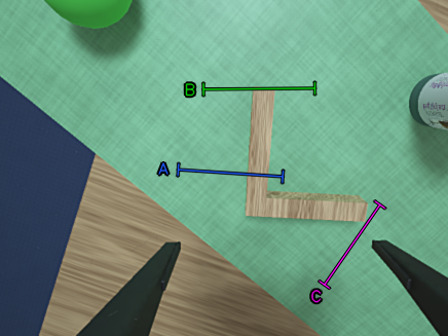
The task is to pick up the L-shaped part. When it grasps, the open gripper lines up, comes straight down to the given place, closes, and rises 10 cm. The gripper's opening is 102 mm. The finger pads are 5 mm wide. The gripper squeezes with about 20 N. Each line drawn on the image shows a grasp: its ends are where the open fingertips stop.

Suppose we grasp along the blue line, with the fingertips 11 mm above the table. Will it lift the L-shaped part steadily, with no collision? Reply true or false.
true
